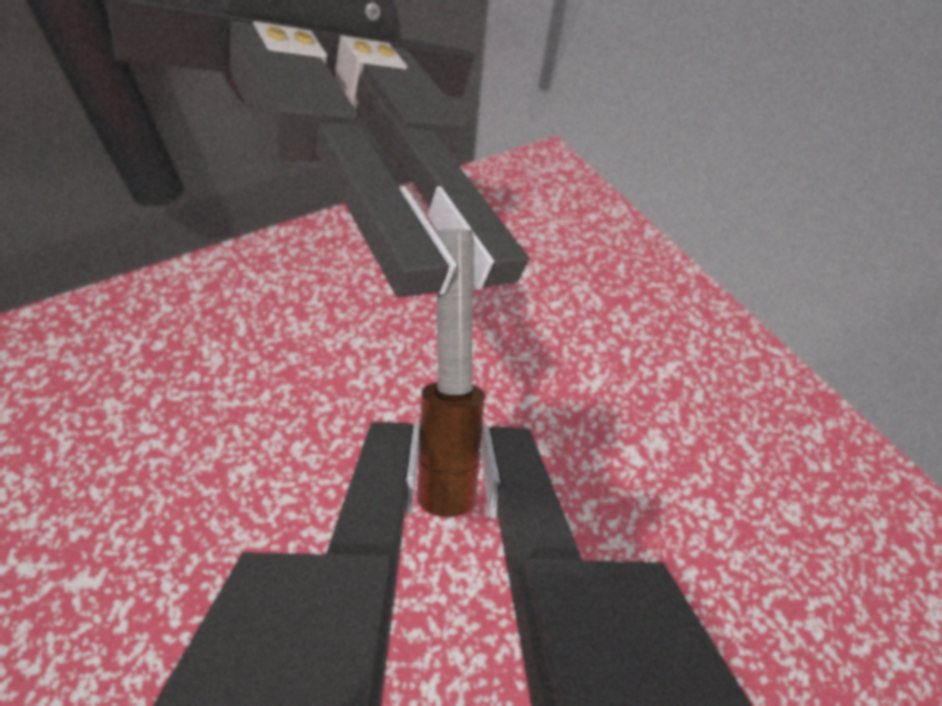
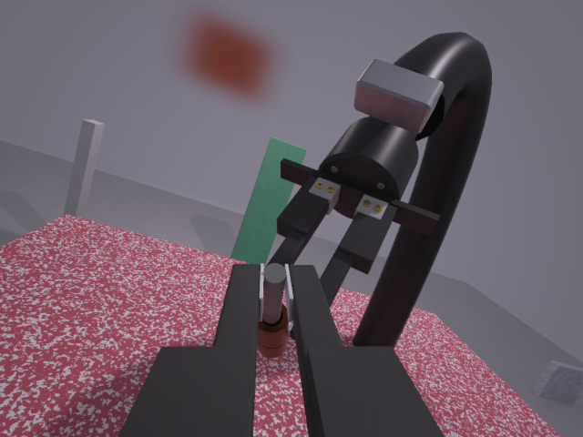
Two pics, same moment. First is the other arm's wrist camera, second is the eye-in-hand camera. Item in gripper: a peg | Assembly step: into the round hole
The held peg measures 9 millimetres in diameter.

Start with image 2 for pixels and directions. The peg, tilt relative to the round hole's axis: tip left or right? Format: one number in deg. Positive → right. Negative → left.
-2
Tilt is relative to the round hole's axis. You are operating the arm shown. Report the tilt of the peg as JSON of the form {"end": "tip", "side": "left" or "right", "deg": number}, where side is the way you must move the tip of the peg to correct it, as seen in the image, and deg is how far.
{"end": "tip", "side": "right", "deg": 2}
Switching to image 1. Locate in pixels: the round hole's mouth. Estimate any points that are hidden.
[453, 393]
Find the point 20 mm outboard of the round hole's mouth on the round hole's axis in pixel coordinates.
[458, 319]
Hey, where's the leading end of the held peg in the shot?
[455, 387]
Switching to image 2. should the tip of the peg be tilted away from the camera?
no
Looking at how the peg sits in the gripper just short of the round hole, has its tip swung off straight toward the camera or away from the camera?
Its tip has swung 4° away from the camera.
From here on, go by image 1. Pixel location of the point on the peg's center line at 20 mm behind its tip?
[454, 312]
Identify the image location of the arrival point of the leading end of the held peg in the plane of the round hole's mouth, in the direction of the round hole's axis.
[455, 393]
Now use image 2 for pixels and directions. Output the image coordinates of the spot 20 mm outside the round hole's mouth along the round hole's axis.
[272, 294]
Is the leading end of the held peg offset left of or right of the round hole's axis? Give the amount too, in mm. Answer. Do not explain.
1 mm left
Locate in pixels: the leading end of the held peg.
[271, 314]
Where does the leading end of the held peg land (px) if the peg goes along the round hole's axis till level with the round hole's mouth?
[271, 316]
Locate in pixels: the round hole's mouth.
[272, 316]
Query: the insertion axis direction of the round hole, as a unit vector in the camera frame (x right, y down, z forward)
[-0.05, 0.69, 0.72]
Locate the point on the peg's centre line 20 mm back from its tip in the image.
[272, 295]
